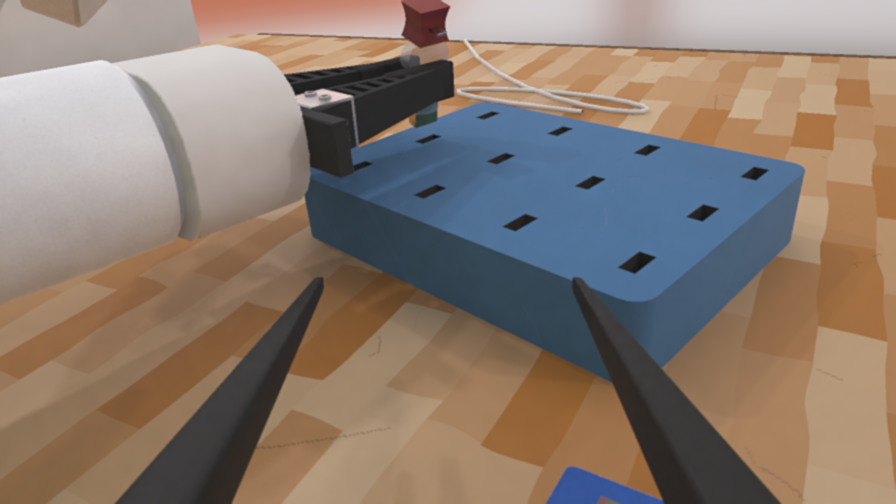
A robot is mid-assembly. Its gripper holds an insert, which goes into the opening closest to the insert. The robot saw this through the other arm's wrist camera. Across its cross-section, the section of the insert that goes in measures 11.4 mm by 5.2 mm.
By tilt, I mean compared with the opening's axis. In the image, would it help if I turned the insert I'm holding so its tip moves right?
Yes
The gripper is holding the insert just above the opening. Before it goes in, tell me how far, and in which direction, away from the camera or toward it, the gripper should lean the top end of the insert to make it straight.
14 degrees, away from the camera
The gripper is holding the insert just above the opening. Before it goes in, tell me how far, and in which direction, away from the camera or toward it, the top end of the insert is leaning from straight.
14 degrees, toward the camera
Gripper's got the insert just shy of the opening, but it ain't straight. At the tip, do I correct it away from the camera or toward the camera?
Toward
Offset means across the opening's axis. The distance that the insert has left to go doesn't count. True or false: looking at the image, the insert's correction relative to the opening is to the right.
True
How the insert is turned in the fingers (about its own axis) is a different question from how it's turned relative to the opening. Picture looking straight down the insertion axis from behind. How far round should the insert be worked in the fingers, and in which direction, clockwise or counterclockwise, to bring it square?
10° counterclockwise
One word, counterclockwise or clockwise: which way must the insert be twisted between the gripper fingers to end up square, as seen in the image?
counterclockwise
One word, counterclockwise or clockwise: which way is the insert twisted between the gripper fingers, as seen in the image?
clockwise
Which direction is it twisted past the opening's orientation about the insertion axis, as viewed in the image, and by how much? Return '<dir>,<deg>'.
clockwise,10
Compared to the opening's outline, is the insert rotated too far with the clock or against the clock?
with
